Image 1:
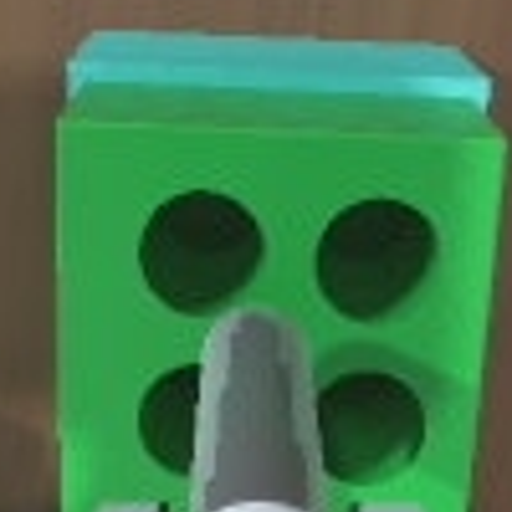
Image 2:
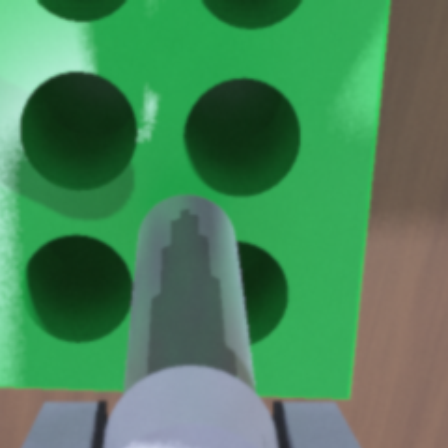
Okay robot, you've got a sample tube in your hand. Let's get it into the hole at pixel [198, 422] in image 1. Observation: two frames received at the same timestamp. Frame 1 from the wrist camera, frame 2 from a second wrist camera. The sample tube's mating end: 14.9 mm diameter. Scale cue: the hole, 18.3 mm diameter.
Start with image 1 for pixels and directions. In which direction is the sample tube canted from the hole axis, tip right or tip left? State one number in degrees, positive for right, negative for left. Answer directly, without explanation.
0
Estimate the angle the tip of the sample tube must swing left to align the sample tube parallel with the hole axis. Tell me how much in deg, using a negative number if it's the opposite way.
0
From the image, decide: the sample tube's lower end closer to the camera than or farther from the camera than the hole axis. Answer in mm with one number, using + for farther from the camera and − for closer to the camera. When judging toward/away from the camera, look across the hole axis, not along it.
-14.1
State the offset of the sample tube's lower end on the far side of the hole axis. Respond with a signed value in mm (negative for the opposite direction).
-14.1
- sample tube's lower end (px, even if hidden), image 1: [255, 354]
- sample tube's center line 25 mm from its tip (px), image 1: [256, 411]
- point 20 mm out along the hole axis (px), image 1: [193, 470]
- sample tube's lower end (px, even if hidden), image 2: [186, 241]
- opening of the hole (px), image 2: [242, 138]
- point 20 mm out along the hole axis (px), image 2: [248, 168]
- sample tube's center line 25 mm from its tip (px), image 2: [187, 291]
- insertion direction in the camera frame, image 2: [-0.01, -0.44, 0.90]
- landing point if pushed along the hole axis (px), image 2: [185, 224]
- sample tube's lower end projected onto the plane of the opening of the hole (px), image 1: [255, 335]
